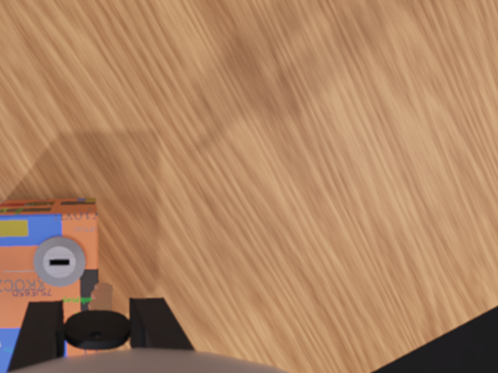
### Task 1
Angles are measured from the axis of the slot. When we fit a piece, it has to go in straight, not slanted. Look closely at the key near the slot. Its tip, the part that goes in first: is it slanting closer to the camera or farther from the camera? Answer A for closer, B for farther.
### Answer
A
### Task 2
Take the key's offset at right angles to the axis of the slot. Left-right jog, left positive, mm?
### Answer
19 mm
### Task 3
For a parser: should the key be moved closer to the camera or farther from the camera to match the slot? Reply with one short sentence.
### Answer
It should be moved closer to the camera.
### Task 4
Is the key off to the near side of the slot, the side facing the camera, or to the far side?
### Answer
far
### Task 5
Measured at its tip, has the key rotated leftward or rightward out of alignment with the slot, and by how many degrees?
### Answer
Rightward, 4°
